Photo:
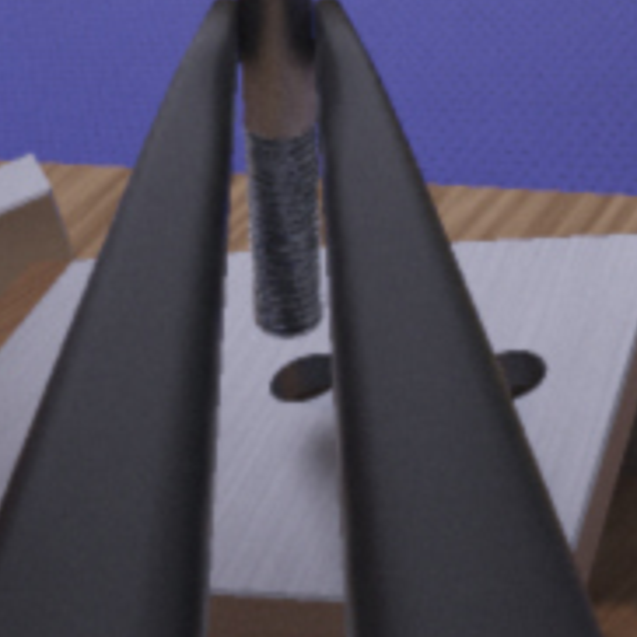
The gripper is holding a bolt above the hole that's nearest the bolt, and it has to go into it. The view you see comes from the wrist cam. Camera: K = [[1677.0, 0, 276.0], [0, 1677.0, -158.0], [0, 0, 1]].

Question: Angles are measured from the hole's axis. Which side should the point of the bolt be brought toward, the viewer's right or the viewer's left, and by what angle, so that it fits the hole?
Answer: The viewer's right, 13°
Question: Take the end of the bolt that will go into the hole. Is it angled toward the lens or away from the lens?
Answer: Away from the lens
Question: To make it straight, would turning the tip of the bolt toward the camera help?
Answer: Yes
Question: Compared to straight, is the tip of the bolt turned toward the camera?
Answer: No
